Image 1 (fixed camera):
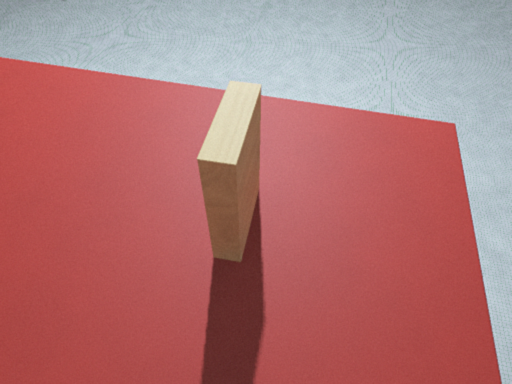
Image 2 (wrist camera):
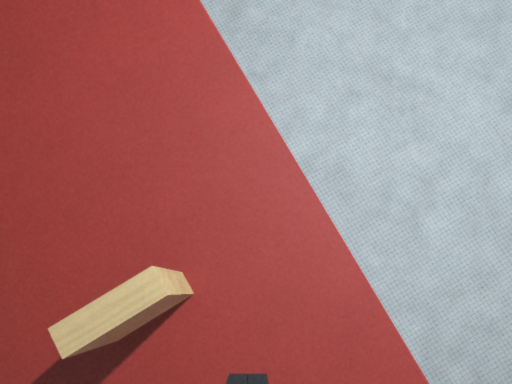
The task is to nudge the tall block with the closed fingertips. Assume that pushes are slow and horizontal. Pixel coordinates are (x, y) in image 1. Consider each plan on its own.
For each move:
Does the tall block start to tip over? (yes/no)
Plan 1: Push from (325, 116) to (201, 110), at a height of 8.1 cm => yes
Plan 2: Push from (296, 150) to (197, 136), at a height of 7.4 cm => yes
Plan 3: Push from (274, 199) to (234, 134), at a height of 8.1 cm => yes
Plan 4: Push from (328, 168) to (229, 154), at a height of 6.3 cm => yes
